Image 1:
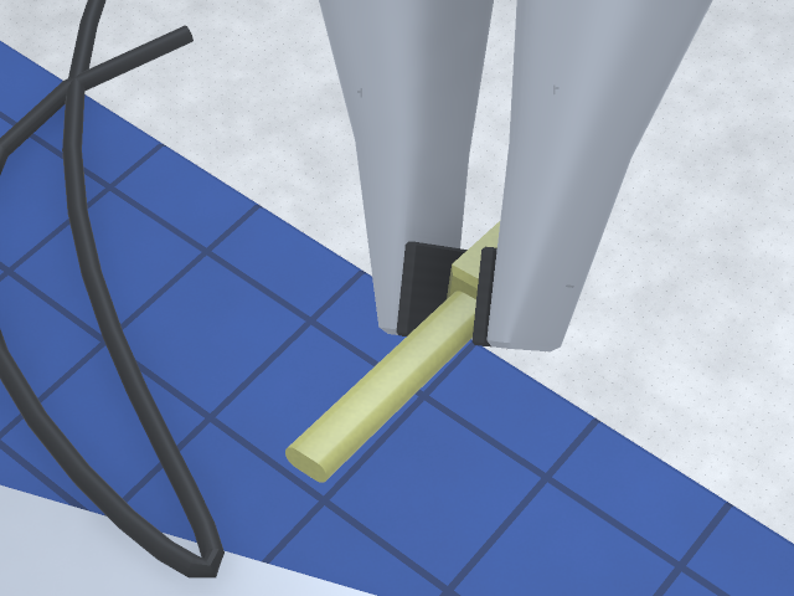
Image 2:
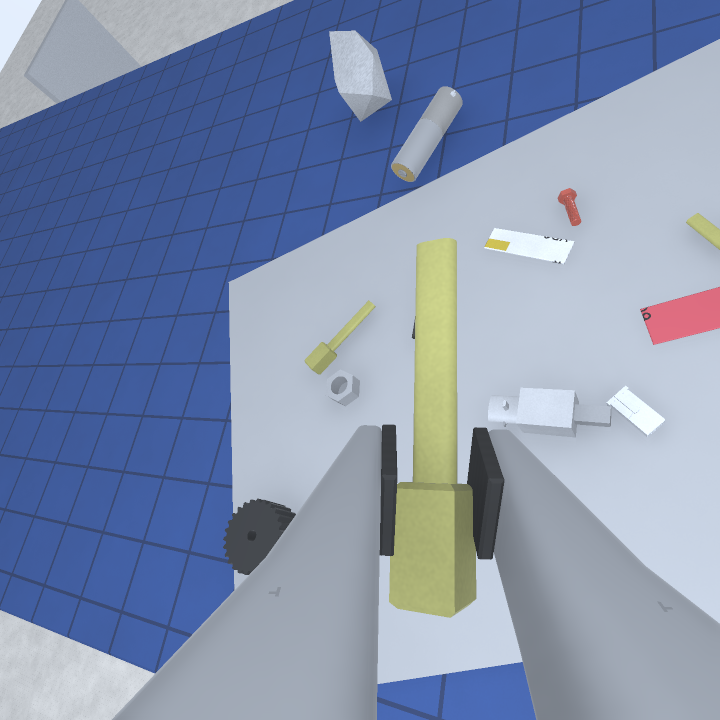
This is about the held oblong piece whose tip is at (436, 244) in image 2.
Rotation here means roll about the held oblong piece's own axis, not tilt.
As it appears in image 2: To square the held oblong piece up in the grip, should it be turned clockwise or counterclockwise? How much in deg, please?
27.4° clockwise
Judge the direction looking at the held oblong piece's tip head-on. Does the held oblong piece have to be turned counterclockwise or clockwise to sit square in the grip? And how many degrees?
27.4° counterclockwise
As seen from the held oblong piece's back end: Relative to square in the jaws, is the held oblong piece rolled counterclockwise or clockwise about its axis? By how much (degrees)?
27.4° counterclockwise
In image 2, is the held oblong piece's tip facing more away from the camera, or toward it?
Away
